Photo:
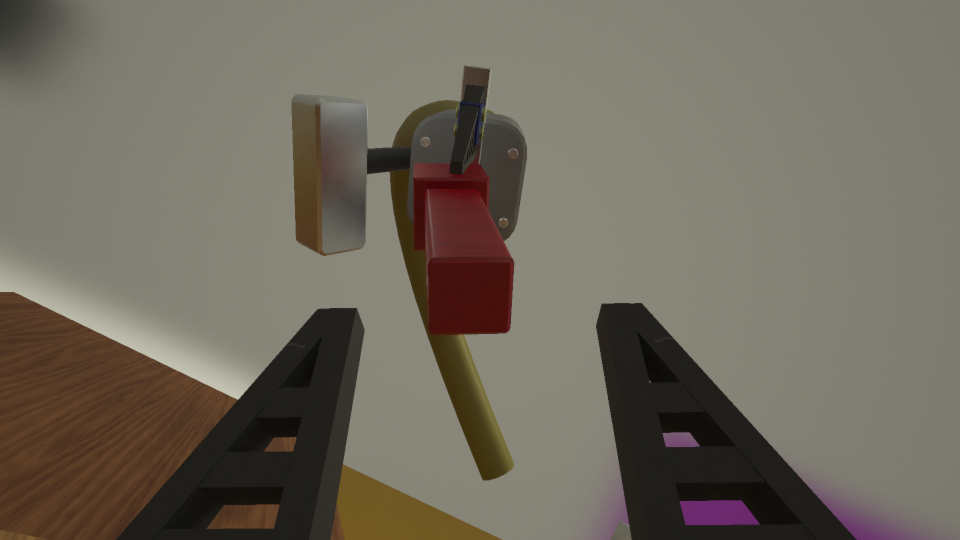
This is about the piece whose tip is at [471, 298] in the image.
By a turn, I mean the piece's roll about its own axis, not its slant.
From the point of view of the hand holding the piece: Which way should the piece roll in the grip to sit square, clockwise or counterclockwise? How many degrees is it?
Counterclockwise, 5°
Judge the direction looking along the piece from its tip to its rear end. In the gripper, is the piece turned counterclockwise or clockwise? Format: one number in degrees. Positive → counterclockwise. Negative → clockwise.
5
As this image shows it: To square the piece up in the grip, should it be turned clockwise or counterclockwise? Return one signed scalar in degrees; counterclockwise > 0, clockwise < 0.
-5
